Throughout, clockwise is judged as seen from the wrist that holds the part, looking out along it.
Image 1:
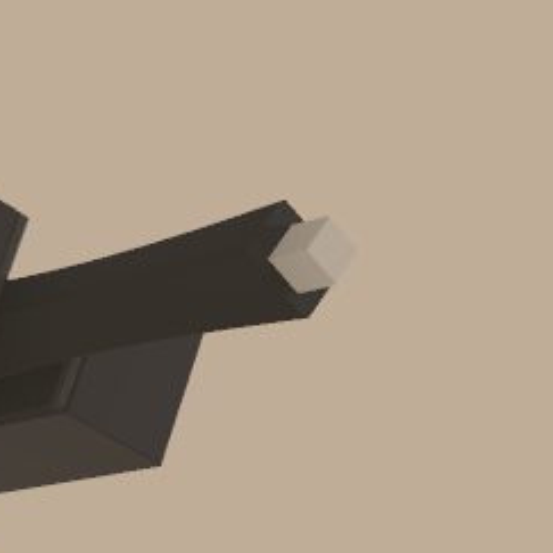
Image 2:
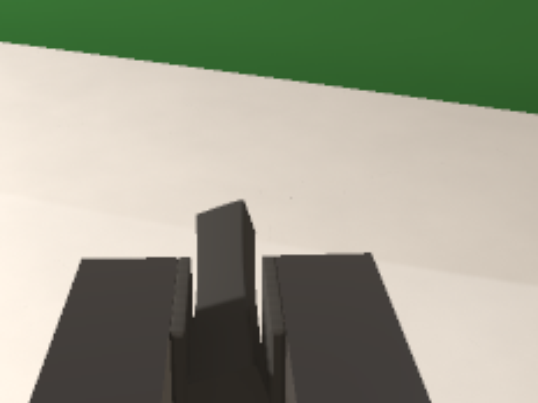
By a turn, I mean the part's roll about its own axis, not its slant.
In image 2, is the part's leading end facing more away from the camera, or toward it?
away
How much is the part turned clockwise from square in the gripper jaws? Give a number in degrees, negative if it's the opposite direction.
-18
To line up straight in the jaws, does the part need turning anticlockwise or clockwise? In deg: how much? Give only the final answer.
clockwise, 18°
